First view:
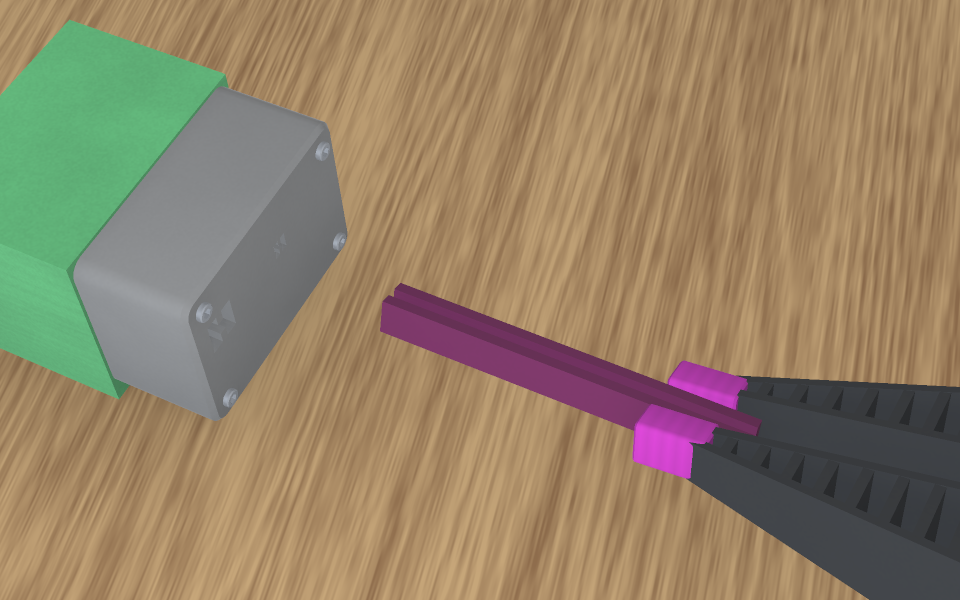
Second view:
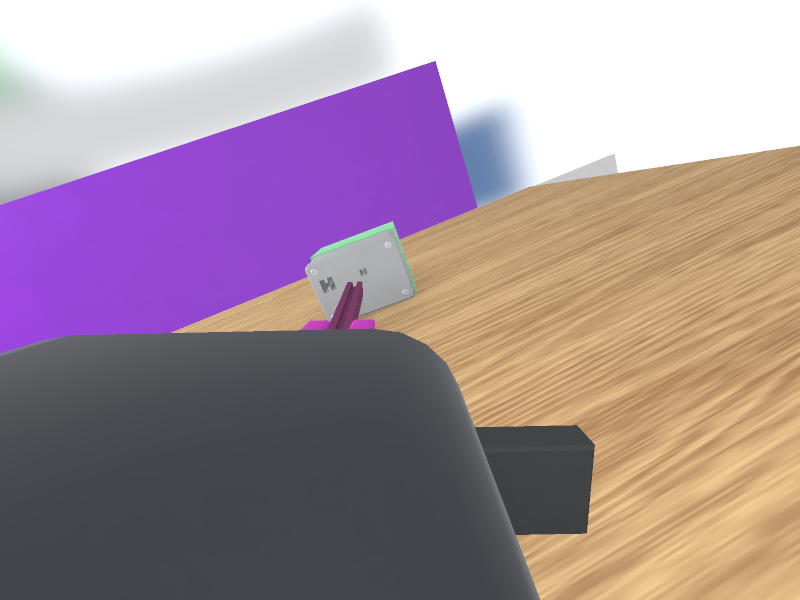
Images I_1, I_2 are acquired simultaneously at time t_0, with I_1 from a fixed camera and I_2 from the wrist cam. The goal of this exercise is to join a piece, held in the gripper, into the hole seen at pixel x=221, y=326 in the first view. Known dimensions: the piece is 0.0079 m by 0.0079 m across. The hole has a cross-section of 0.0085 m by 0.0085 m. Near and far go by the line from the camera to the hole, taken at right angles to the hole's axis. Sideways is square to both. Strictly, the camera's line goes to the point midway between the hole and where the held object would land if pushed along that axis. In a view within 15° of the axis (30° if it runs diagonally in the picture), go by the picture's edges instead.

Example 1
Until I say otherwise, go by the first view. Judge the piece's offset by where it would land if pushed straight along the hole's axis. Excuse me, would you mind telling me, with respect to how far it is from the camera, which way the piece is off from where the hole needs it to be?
Too far from the camera
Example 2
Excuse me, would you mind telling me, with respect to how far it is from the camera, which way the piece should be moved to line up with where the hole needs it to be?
Nearer the camera
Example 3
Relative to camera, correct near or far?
Near
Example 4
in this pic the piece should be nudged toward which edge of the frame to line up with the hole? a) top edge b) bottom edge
b
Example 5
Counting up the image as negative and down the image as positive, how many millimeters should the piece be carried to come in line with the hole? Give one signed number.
+16.7 mm
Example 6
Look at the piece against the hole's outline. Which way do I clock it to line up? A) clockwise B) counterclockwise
B
